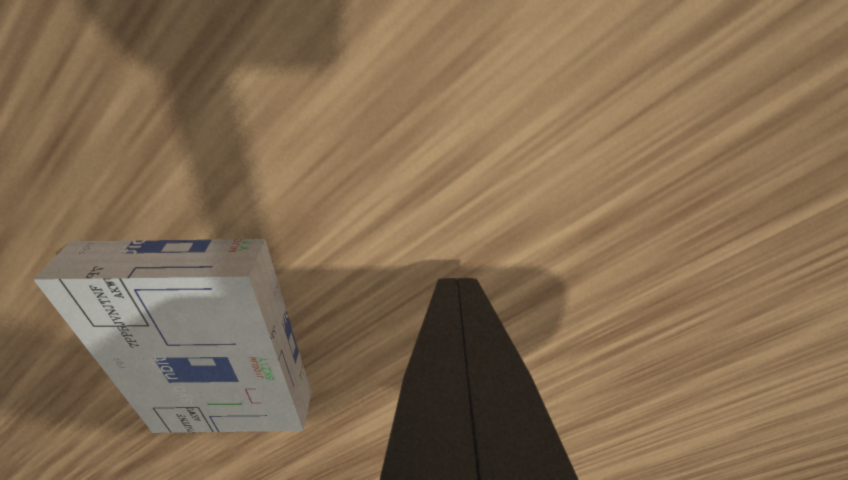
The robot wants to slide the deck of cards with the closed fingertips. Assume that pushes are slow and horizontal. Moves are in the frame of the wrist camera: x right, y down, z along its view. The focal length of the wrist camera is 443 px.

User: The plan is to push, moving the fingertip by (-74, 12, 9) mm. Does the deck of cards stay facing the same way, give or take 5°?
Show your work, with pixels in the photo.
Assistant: The push goes from (456, 283) to (216, 318).
In the photo, it goes mostly left.
The center of mass is at (201, 348). Projected to the push's height, it's at (198, 355).
The push's line passes above the center of mass.
Pushing left, above the center of mass, turns it counterclockwise.
Answer: No.

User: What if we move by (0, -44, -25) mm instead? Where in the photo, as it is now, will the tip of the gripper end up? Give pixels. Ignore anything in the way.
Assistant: (464, 107)
